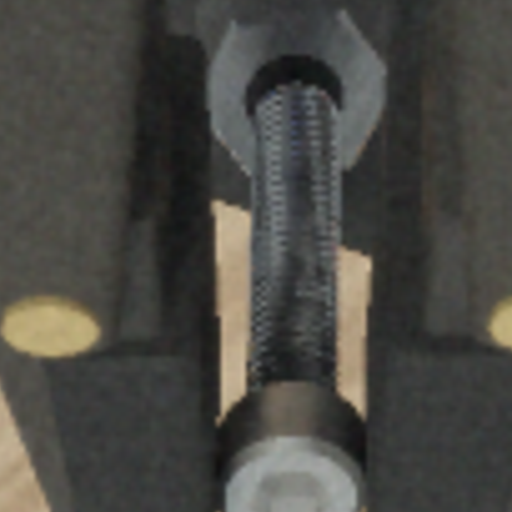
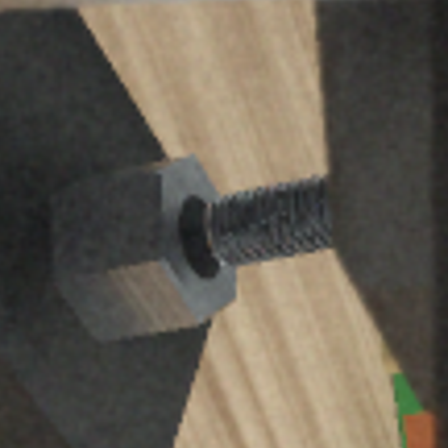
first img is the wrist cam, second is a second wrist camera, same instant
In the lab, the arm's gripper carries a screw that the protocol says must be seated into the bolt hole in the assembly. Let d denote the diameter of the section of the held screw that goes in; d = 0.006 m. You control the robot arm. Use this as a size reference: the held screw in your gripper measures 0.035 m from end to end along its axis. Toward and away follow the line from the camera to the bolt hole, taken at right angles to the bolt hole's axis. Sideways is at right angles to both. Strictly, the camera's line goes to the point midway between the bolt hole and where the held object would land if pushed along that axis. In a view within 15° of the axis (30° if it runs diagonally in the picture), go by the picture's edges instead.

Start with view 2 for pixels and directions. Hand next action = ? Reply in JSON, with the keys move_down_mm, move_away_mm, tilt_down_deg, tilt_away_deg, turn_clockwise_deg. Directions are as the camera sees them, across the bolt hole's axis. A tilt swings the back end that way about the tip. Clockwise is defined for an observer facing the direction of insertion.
{"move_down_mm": 0.1, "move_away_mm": -0.1, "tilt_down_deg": 0, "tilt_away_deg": 0, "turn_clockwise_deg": 0}
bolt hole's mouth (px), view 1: (294, 99)
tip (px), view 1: (295, 119)
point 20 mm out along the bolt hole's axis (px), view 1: (291, 305)
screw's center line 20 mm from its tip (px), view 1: (292, 328)
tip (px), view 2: (221, 232)
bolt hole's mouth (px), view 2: (200, 238)
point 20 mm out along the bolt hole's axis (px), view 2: (422, 193)
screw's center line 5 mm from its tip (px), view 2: (275, 222)
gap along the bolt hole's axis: 2.0 mm
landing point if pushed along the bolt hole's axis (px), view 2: (201, 237)
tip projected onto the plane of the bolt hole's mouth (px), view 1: (296, 100)
